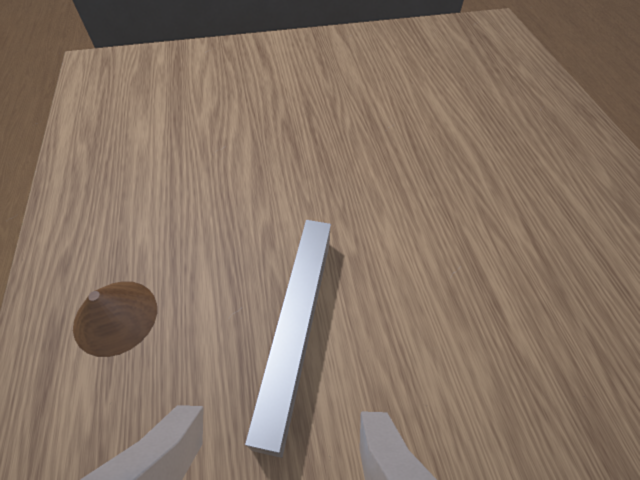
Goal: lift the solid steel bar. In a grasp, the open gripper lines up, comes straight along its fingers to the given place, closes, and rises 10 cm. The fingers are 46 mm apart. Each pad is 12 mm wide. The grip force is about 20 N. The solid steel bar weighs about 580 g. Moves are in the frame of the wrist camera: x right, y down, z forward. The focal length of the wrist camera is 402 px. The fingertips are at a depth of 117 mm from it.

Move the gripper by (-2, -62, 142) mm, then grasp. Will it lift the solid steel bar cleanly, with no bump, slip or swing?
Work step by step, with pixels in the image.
Open fingertips: (263, 228) and (334, 230)
Their height above the table: 50 mm
Way in: clear.
Between the pads: nothing. They close 24 mm short of it.
Answer: No

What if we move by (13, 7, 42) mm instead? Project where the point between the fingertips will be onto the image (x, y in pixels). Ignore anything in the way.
(323, 396)

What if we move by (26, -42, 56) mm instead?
(352, 271)

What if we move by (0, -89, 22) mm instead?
(287, 142)

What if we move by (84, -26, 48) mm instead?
(495, 311)
